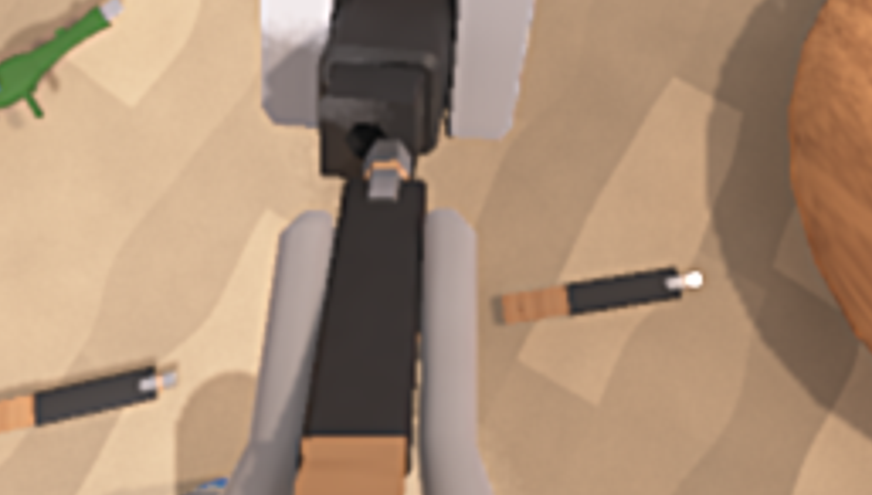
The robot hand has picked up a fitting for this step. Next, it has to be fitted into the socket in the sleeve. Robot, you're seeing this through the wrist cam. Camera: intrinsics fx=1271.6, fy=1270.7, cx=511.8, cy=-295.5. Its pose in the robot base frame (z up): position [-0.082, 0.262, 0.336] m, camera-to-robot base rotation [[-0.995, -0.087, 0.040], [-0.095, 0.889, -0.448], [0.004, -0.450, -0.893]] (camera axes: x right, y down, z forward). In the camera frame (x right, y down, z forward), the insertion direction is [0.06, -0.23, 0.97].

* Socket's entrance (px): x=367, y=140
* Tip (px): x=388, y=156
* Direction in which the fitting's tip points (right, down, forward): [-0.02, -0.28, 0.96]
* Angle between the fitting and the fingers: 16°
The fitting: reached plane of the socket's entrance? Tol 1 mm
Yes
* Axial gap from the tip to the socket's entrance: 0.3 mm
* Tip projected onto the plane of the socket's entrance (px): x=389, y=154
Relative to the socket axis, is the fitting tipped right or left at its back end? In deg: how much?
5° right
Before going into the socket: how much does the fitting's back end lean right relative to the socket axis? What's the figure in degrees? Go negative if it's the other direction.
5
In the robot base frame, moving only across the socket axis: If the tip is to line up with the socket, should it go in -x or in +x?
+x
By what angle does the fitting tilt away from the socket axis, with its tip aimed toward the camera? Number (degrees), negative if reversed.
1
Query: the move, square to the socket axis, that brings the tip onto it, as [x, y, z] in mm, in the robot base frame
[2.1, -0.9, 0.7]
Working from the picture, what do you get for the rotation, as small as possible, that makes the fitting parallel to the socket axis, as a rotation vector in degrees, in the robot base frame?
[2, 4, -3]
